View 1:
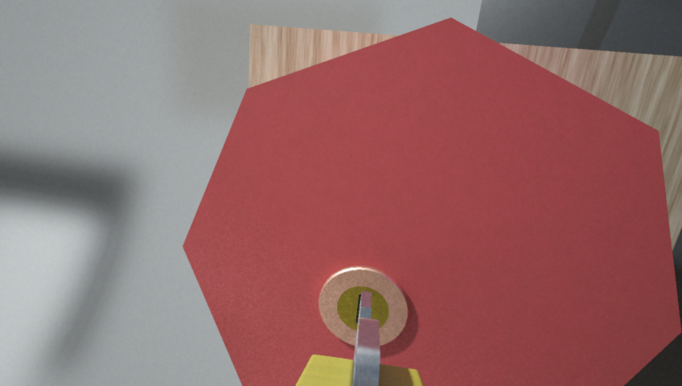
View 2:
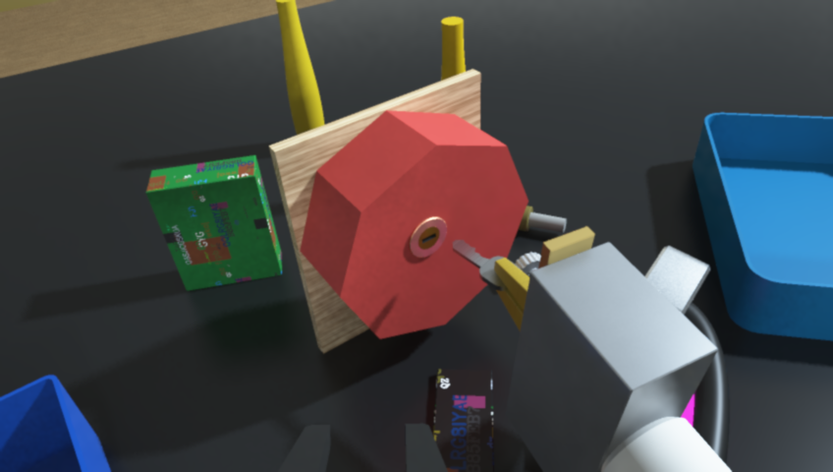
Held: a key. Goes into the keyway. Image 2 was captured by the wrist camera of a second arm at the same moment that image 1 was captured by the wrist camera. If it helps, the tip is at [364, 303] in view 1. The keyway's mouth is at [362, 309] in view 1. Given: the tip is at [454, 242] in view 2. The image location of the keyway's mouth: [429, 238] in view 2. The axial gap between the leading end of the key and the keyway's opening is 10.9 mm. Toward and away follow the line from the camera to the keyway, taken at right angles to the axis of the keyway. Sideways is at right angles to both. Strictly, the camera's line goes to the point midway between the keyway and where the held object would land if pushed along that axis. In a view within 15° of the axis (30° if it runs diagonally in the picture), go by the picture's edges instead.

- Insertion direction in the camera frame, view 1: [0.18, -0.28, 0.94]
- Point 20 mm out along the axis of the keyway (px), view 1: [351, 359]
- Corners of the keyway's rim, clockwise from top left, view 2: [421, 239], [435, 232], [435, 236], [422, 243]
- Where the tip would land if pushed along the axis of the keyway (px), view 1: [369, 281]
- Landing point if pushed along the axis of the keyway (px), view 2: [442, 232]
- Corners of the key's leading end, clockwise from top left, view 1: [360, 298], [370, 299], [368, 309], [359, 308]
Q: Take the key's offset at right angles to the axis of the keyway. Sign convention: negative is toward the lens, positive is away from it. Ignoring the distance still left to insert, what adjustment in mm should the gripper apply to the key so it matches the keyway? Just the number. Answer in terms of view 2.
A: -5.9
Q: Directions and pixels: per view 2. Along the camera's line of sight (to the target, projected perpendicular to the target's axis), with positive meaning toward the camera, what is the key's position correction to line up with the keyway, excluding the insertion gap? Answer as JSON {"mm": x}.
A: {"mm": 5.9}
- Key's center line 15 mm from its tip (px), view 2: [474, 256]
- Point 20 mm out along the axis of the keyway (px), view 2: [450, 256]
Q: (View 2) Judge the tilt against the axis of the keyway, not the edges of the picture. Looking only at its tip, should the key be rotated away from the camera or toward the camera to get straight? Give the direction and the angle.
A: Away from the camera, 10°
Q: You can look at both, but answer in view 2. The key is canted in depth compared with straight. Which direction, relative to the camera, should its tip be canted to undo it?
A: Away from the camera
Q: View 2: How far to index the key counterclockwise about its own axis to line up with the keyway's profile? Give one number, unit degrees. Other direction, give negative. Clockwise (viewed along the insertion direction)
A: 0
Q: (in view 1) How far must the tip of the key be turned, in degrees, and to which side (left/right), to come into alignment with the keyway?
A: 4 degrees, right
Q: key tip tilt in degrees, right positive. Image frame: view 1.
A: -4
